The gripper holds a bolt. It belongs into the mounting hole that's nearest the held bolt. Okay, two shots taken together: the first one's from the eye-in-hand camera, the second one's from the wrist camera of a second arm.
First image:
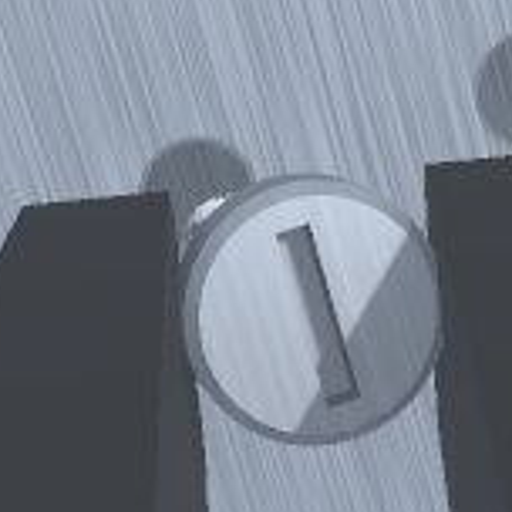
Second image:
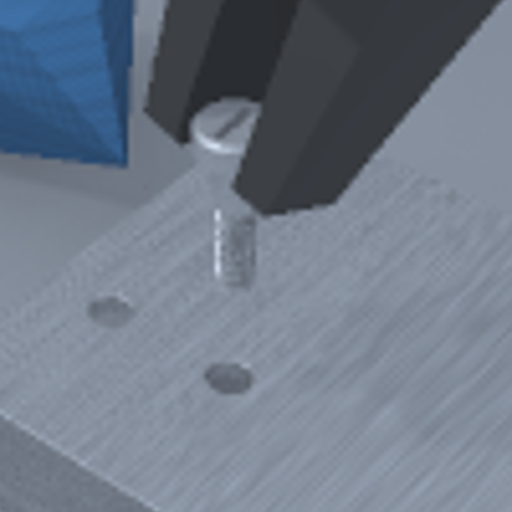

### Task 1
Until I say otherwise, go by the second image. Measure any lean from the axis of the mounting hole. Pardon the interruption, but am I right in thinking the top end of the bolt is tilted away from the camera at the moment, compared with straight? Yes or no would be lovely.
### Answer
No

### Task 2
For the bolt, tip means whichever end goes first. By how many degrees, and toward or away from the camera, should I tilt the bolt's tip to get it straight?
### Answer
3 degrees, toward the camera.

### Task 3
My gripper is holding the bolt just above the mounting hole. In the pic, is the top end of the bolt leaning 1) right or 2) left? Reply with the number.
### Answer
2
